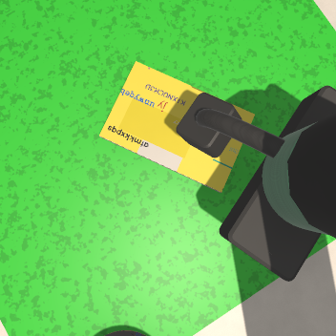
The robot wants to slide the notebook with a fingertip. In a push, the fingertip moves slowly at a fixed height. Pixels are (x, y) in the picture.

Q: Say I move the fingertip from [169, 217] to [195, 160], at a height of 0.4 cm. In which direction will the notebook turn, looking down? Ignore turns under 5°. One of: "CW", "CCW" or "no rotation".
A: CCW
